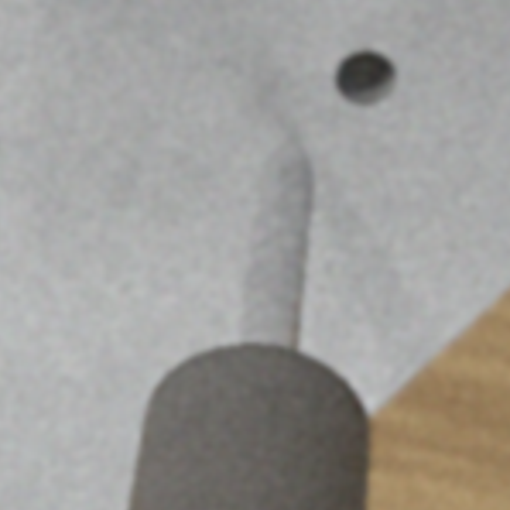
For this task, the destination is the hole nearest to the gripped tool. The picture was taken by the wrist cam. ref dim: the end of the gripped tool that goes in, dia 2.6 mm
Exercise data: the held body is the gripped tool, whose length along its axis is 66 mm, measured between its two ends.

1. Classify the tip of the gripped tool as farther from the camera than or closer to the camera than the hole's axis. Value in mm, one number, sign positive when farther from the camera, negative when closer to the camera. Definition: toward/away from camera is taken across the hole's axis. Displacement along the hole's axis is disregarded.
2.7
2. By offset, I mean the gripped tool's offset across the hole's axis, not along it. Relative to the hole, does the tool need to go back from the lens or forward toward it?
Forward toward the lens, 2.7 mm.
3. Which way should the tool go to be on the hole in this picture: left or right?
right
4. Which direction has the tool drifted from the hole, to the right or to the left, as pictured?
It has drifted to the left.
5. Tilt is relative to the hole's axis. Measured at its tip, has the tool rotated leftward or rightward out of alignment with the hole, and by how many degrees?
Rightward, 3°
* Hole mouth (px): (365, 78)
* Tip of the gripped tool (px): (292, 131)
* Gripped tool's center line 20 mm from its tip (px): (262, 394)
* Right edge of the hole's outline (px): (397, 77)
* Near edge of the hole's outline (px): (365, 50)
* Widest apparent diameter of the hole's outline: 63 px
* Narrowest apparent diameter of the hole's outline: 55 px
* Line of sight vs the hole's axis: 30°
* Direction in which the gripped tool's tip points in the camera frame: [0.06, -0.68, 0.73]
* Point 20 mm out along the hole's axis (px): (374, 334)
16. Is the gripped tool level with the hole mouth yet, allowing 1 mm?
Yes
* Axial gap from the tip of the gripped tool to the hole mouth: 0.2 mm
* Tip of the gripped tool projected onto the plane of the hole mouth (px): (292, 129)
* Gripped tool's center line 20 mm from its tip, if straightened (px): (290, 391)
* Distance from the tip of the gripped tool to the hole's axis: 4.4 mm
